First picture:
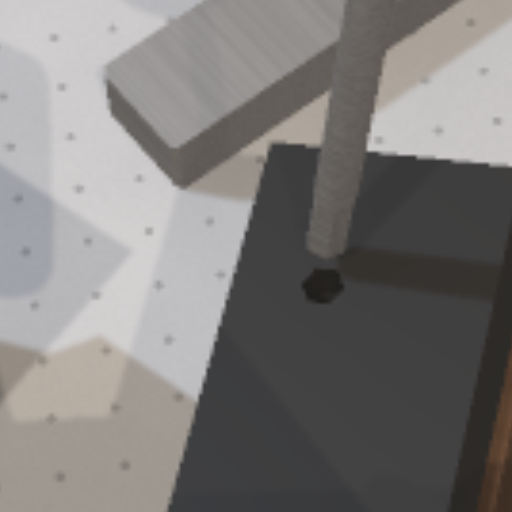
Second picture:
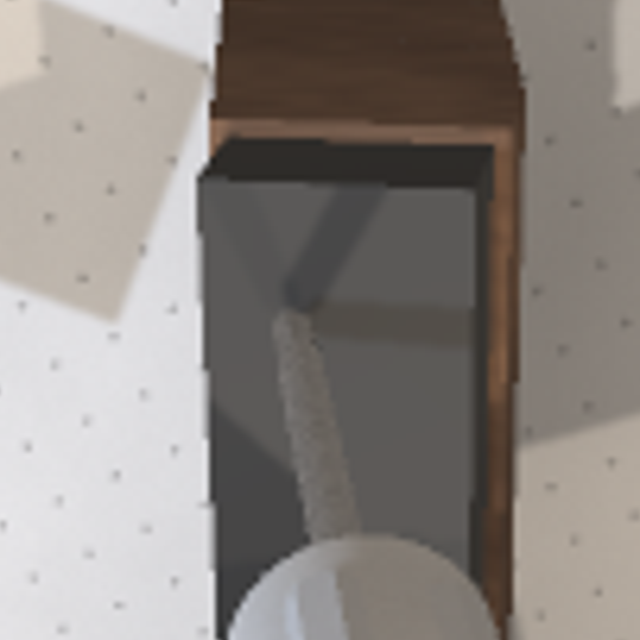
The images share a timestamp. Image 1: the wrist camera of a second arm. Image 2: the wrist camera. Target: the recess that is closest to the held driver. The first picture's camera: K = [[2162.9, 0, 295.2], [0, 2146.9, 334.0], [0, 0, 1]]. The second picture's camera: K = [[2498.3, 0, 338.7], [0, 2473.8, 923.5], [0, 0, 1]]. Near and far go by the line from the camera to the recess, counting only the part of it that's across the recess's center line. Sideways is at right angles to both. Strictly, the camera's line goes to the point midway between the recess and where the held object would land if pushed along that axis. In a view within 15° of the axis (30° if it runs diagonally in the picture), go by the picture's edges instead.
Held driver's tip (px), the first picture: (326, 243)
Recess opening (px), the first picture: (322, 285)
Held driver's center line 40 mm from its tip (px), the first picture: (368, 14)
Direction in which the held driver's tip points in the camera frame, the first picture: [-0.08, 0.44, 0.90]
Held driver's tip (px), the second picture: (291, 328)
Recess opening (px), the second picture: (297, 346)
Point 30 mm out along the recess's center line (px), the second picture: (234, 468)
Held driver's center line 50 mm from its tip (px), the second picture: (335, 536)
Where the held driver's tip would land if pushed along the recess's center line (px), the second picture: (298, 316)
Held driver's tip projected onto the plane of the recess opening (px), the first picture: (331, 259)
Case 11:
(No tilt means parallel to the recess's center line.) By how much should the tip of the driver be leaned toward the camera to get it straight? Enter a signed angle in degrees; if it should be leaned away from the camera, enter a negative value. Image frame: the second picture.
8°
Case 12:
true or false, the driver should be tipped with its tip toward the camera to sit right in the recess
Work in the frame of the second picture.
true
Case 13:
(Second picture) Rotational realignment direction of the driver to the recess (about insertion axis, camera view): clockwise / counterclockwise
counterclockwise
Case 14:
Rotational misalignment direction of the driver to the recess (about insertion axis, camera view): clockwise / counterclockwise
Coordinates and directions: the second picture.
clockwise
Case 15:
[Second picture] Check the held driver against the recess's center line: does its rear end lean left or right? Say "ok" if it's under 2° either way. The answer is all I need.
Right
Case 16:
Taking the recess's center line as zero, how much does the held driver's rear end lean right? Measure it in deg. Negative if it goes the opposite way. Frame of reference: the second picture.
12
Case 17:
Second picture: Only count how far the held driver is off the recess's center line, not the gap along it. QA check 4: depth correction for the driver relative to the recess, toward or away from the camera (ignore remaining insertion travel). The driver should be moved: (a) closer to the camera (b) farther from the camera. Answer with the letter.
b
